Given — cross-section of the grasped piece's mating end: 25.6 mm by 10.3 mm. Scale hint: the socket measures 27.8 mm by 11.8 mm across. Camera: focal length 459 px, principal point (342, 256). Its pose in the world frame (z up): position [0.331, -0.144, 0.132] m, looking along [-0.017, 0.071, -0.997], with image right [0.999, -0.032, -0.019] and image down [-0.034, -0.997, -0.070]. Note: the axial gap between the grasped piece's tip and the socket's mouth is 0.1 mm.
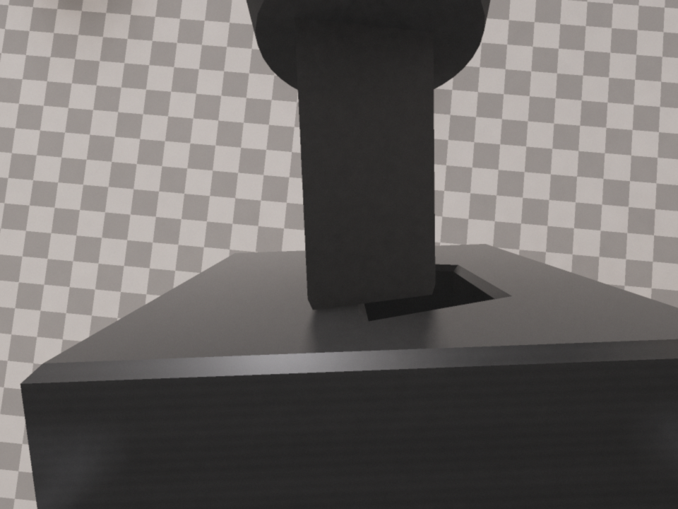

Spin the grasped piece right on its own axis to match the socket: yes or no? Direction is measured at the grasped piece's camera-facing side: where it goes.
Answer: yes
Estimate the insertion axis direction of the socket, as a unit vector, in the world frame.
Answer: [0.00, -0.98, -0.20]
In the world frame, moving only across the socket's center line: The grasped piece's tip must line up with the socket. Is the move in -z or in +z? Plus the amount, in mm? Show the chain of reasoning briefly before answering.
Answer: Move right ≈ 4.2 mm, along [0.99, -0.02, 0.10]
Move away from the camera ≈ 0.4 mm, along [0.10, 0.20, -0.97]
z: 4.2 × 0.1 + 0.4 × -0.97 = 0.0 mm
Answer: 0.0 mm
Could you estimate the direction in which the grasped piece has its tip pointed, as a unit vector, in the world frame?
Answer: [0.00, -0.98, -0.20]
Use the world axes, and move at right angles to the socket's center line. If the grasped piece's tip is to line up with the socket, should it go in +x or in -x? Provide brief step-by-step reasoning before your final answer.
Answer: Move right ≈ 4.2 mm, along [0.99, -0.02, 0.10]
Move away from the camera ≈ 0.4 mm, along [0.10, 0.20, -0.97]
x: 4.2 × 0.99 + 0.4 × 0.1 = 4.2 mm
Answer: +x
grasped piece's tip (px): (375, 279)
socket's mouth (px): (416, 280)
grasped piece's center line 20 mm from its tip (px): (370, 78)
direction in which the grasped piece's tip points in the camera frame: [0.04, 0.99, 0.13]
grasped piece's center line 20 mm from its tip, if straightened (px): (370, 78)
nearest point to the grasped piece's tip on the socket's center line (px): (416, 278)
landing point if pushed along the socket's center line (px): (375, 281)
